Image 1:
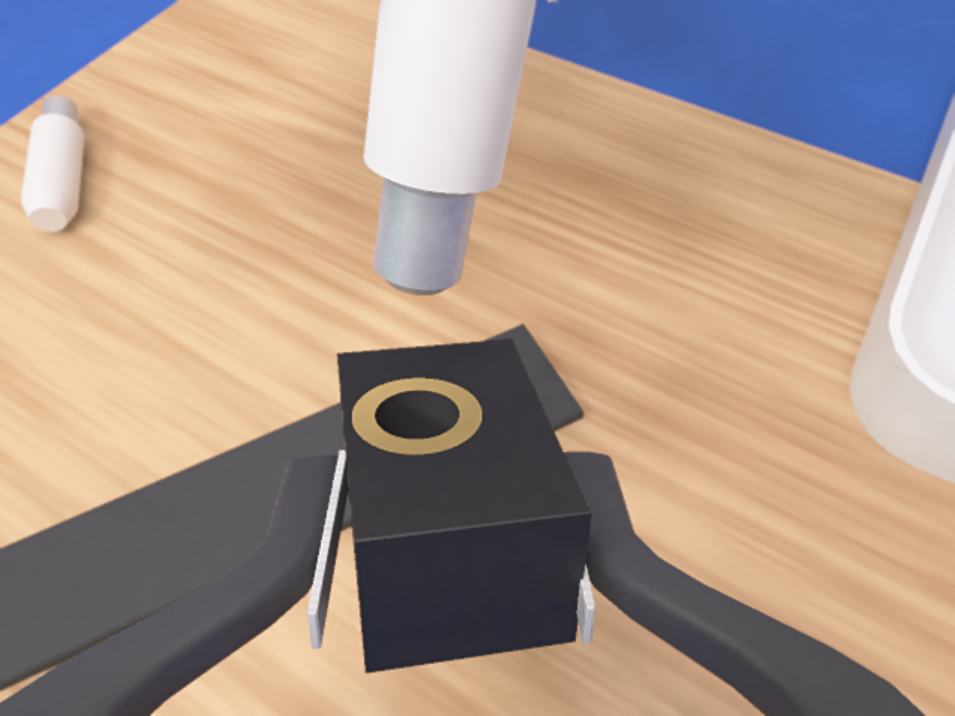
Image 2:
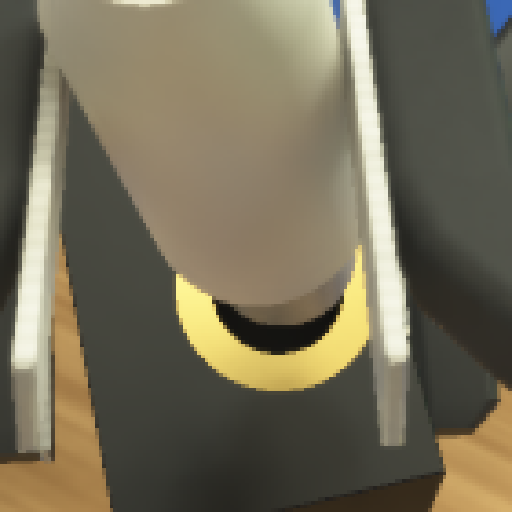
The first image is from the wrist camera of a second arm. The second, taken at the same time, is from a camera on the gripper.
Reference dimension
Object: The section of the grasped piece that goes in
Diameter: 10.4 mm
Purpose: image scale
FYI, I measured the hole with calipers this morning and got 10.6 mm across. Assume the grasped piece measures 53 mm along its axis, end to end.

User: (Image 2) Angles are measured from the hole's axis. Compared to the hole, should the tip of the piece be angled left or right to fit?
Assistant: Left.
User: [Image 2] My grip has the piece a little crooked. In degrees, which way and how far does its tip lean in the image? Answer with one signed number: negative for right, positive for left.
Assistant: -8.7°
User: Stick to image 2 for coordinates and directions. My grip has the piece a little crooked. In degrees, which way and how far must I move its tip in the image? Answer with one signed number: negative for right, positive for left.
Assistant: 8.7°
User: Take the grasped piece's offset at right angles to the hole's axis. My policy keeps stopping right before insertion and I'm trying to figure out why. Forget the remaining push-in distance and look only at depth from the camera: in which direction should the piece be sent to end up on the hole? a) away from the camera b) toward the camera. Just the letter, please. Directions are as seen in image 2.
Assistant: a
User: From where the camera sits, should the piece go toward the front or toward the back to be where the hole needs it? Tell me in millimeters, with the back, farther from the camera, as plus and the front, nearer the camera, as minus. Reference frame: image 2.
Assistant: +3 mm
